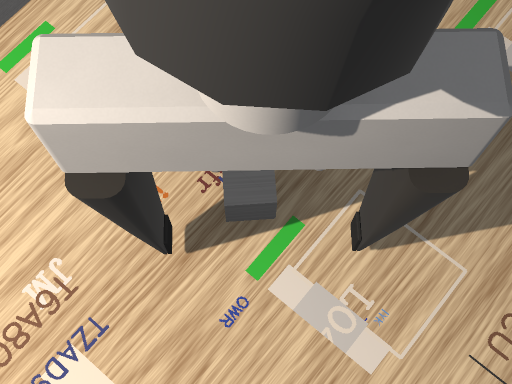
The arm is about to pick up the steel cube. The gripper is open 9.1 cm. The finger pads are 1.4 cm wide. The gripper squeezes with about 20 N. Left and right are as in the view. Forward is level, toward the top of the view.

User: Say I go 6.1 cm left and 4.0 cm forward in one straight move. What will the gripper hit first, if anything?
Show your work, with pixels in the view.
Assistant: Path of the gripper's tip: (261, 238) to (146, 165)
Height above the table: 1.2 cm to 1.2 cm
After 4.6 cm, a finger hits the steel cube at (276, 193).
Answer: The steel cube
